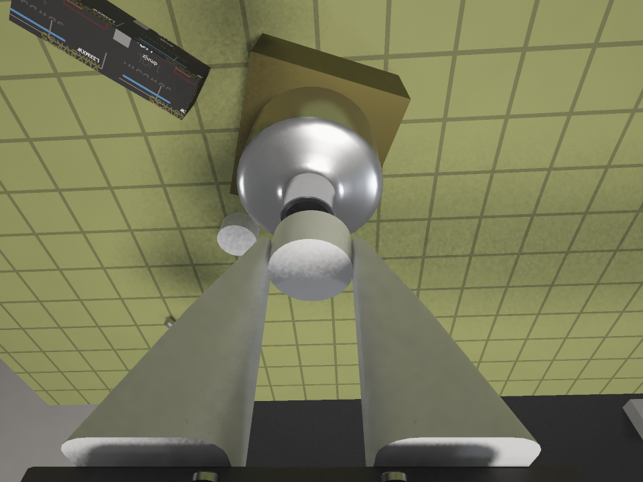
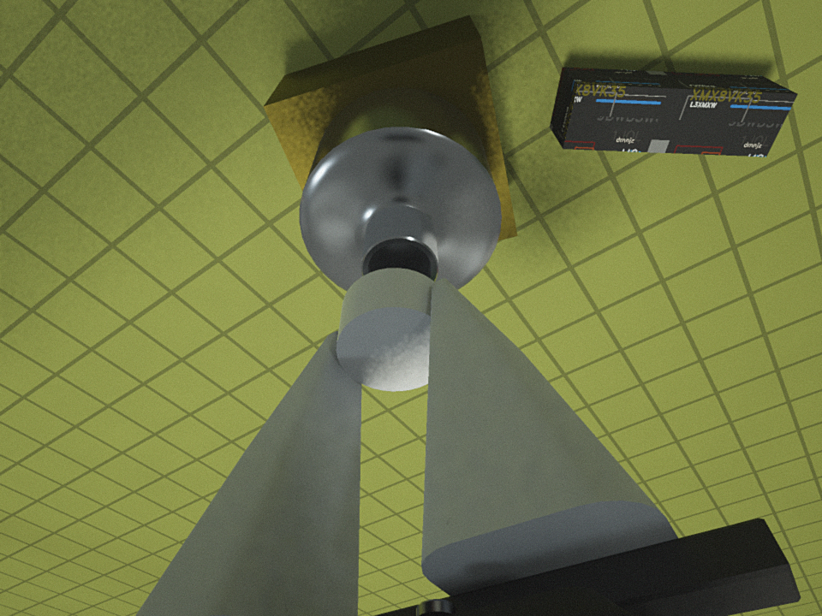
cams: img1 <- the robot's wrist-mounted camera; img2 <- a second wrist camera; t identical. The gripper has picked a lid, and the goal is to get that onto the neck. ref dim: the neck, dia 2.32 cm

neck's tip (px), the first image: (307, 220)
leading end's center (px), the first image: (312, 241)
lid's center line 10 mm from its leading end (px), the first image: (311, 259)
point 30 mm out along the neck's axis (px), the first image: (304, 271)
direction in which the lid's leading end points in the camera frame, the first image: [0.02, -0.63, 0.78]
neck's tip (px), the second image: (399, 270)
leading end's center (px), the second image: (395, 310)
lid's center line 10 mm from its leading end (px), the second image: (394, 335)
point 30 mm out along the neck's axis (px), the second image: (398, 338)
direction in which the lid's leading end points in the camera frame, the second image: [-0.02, -0.63, 0.78]
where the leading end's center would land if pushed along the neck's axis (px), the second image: (395, 277)
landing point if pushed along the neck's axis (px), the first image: (313, 217)

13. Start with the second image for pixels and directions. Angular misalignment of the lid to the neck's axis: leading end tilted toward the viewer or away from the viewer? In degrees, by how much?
0 degrees

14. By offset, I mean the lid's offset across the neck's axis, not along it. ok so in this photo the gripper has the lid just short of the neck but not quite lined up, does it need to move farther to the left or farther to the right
farther to the right

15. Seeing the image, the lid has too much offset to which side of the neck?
The left

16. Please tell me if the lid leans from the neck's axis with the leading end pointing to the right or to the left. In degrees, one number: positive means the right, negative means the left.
-1

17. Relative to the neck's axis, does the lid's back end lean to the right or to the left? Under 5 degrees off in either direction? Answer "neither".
neither

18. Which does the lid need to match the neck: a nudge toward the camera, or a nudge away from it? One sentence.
It needs a nudge toward the camera.

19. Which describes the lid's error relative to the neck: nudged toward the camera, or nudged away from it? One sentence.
It's nudged away from the camera.
